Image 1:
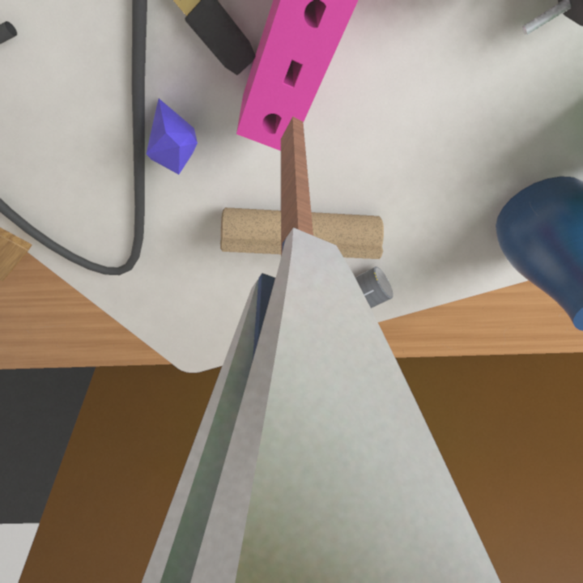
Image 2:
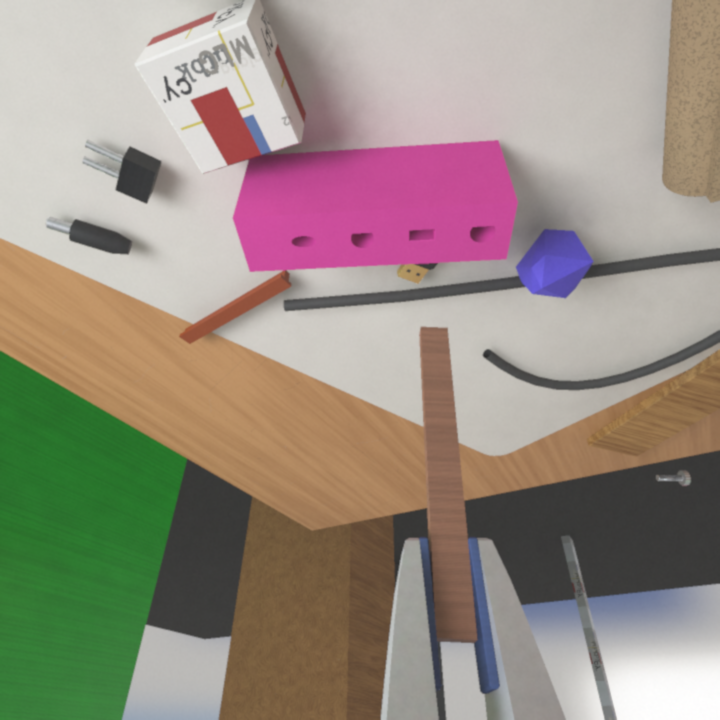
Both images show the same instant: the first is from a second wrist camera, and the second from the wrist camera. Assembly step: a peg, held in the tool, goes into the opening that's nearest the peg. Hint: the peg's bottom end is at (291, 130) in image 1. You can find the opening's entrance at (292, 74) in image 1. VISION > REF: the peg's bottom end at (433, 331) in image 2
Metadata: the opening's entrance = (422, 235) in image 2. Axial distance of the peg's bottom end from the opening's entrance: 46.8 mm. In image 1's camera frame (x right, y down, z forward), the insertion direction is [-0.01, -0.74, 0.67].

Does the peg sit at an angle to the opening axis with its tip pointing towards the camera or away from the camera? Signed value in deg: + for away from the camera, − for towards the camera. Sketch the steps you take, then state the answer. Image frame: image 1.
If it were straight, the peg would be seen about 26° from end-on
It's seen about 25° from end-on
Its tail end leans 26 - 25 = 1° towards the camera, so its tip points away from the camera
Answer: 1
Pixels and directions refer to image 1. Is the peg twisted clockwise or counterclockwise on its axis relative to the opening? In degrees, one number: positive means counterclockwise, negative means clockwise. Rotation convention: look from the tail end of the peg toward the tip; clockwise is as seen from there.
-5
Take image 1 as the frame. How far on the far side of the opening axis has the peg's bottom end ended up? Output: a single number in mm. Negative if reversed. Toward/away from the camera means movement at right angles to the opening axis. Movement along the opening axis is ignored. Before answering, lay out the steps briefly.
Image 1: tip at (291, 130), opening at (292, 74)
Image 2: tip at (433, 331), opening at (422, 235)
Let g be the gap along the axis, d the offset away from image 1's camera, and s the offset to the right in image 1
s ≈ -0.7 mm
In image 1 it looks 16.0 mm out along the axis: 0.34 g + 0.94 d + 0.01 s = 16.0
In image 2 it looks 29.2 mm out along the axis: 0.61 g - 0.24 d - 0.75 s = 29.2
Solving: g = 47.0 mm, d = 0.0 mm
Answer: 0.0
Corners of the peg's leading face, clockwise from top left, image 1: (292, 116), (303, 121), (290, 144), (280, 138)
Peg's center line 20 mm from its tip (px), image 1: (293, 161)
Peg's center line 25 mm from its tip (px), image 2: (438, 397)
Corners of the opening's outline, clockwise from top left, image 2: (409, 231), (434, 229), (434, 239), (409, 241)
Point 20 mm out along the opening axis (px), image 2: (425, 272)
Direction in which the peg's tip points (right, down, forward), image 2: [0.04, -0.78, 0.62]
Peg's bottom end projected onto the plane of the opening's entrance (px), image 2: (423, 236)
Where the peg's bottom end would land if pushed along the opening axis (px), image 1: (290, 74)
